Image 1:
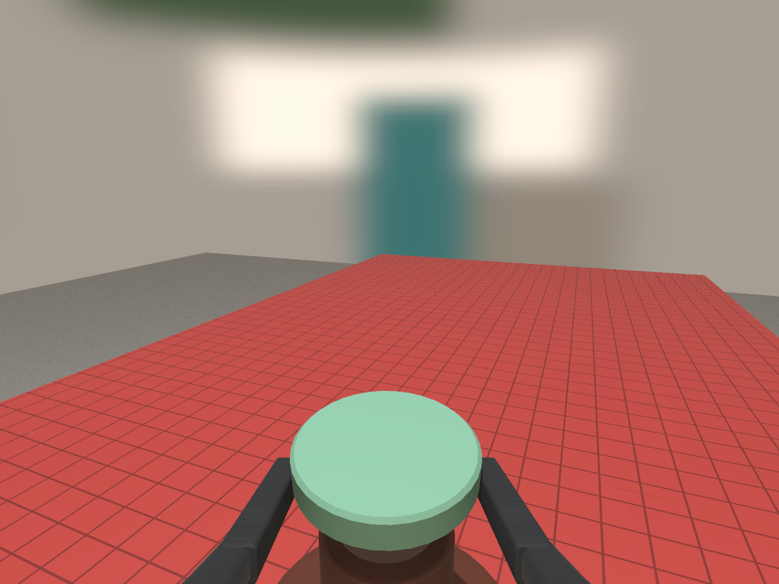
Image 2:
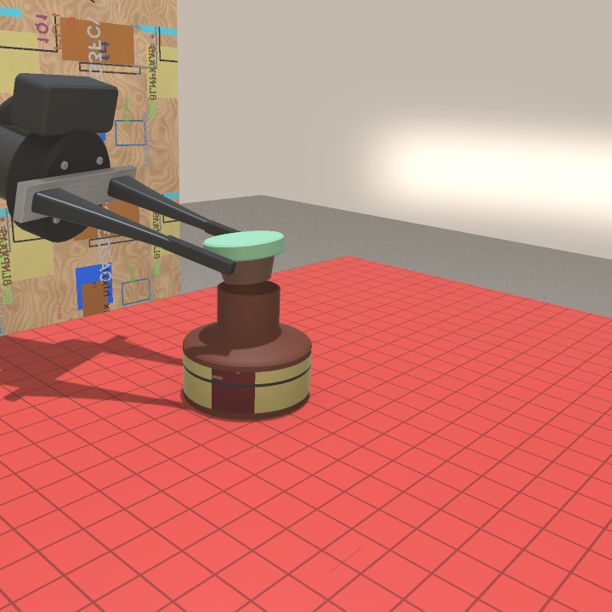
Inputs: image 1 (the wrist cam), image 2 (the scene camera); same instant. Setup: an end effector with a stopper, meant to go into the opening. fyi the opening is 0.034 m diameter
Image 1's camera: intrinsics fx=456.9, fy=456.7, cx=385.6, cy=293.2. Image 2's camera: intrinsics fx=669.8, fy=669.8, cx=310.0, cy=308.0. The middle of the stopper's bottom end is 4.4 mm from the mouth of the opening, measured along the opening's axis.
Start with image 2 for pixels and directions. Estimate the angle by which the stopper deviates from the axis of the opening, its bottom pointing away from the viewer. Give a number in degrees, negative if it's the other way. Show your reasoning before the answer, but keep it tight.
If it were straight, the stopper would be seen about 75° from end-on
It's seen about 77° from end-on
Its top leans 77 - 75 = 2° away from the viewer, so its bottom points toward the viewer
Answer: -2
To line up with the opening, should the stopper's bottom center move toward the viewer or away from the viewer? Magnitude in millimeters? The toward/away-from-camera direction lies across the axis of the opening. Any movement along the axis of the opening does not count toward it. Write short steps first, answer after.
Image 2: bottom at (247, 279), opening at (248, 286)
Image 1: bottom at (385, 516), opening at (386, 527)
Let g be the gap along the axis, d the offset away from image 2's camera, and s the offset to the right in image 2
s ≈ -0.8 mm
In image 2 it looks 4.3 mm out along the axis: 0.96 g + 0.28 d = 4.3
In image 1 it looks -0.2 mm across the axis (right is positive): -0.92 d - 0.39 s = -0.2
Solving: g = 4.3 mm, d = 0.6 mm
Answer: toward, 0.6 mm
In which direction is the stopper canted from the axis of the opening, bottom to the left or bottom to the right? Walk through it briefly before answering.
Bottom at (247, 279)
20 mm back along its center line: (244, 245)
If it were straight, that would be at (248, 245)
The difference has a component of 4.2 px to the left
At about 1.75 px/mm, that's 4.2 / 1.75 = 2.4 mm
Its top leans asin(2.4 / 20) = 7° that way, so its bottom points to the right
Answer: right
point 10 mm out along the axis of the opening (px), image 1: (386, 495)
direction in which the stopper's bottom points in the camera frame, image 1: [0.00, 0.93, 0.37]
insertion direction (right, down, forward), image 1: [0.00, 0.97, 0.25]
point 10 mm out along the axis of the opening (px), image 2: (249, 269)
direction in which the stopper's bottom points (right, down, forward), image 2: [0.08, 0.96, 0.27]
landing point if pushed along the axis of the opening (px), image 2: (247, 286)
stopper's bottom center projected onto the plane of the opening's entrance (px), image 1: (386, 530)
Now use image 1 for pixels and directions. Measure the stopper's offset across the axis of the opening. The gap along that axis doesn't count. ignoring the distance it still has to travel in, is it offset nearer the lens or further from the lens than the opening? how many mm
nearer the lens, 1.0 mm
